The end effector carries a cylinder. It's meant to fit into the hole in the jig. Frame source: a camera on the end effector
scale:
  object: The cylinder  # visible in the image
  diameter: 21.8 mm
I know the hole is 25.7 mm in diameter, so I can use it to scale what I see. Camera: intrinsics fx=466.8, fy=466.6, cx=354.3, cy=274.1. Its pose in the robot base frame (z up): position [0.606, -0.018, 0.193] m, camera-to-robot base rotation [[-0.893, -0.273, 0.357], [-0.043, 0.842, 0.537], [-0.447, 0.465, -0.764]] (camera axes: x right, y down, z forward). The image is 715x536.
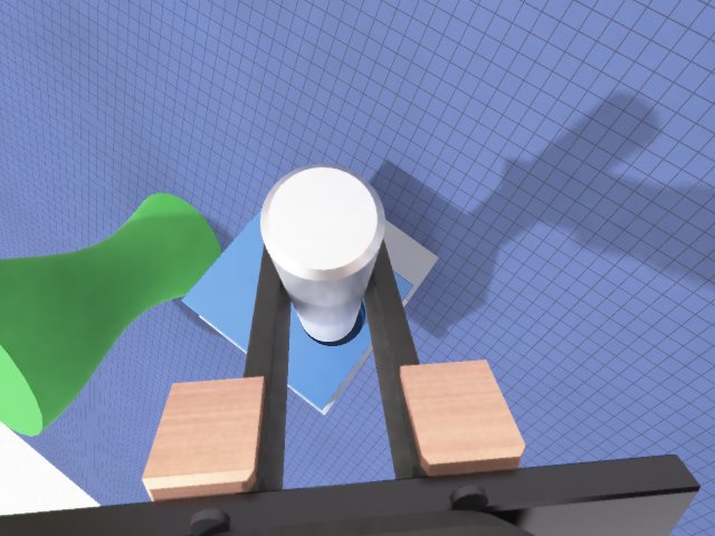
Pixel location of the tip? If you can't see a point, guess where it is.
(328, 314)
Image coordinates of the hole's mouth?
(332, 313)
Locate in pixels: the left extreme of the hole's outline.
(299, 313)
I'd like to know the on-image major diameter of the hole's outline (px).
65
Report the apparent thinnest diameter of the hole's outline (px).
64
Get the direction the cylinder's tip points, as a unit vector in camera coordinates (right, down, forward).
[-0.05, 0.24, 0.97]
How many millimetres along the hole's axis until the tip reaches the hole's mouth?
Can't tell exactly from nearly end-on: probably 0 to 13 mm. A side view would settle it.
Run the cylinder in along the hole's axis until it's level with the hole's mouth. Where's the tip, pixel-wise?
(328, 314)
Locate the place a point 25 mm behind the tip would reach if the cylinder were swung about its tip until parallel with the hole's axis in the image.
(327, 302)
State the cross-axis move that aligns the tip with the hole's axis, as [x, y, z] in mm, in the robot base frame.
[-1.3, -0.4, -1.2]
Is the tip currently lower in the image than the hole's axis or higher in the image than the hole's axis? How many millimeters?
0.6 mm lower
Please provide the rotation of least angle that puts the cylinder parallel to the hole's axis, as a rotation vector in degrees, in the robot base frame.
[0, 0, 0]
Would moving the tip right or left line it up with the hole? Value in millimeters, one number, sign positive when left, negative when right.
-1.7
